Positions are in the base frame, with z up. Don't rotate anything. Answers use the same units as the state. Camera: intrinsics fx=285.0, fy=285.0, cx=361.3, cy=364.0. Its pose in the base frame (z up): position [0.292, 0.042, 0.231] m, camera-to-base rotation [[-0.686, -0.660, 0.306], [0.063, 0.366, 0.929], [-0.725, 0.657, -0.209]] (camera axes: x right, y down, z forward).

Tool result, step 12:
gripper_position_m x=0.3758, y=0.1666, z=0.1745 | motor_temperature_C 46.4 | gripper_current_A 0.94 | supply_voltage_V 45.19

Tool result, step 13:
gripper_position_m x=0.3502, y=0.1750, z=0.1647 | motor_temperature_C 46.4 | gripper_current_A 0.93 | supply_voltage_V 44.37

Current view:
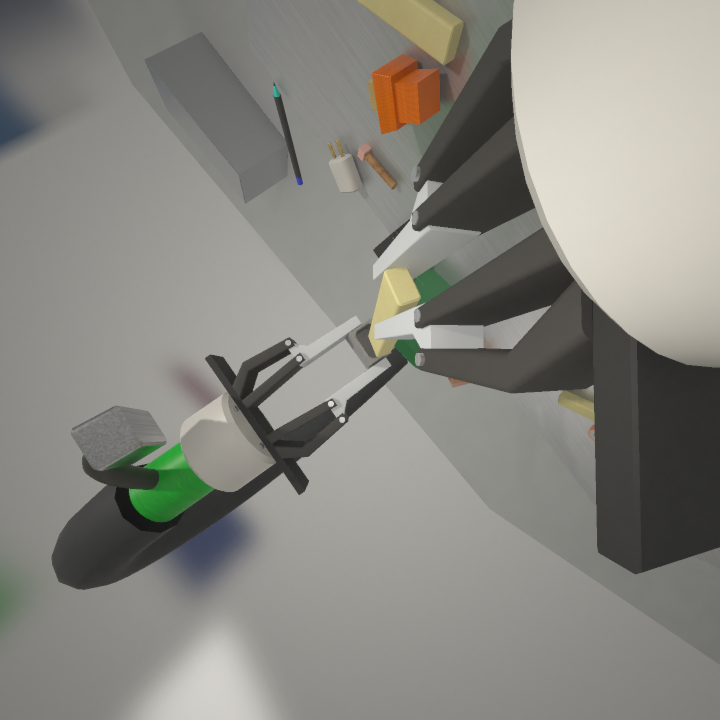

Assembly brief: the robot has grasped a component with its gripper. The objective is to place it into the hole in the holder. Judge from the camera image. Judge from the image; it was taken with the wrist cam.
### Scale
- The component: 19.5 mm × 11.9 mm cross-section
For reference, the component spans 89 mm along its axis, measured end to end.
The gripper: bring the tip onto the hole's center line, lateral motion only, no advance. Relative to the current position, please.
x=0.0055, y=-0.0017, z=0.0016

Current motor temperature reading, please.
46.4 C
